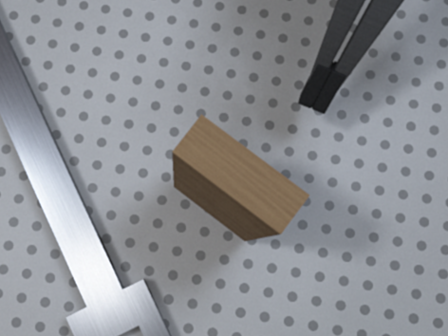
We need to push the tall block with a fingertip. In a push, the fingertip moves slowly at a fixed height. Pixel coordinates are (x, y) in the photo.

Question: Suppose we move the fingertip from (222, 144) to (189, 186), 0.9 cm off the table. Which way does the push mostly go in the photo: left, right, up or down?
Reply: down

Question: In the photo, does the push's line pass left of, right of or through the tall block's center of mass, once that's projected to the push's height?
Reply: Left of it

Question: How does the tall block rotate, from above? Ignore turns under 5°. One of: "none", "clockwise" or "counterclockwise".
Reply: counterclockwise
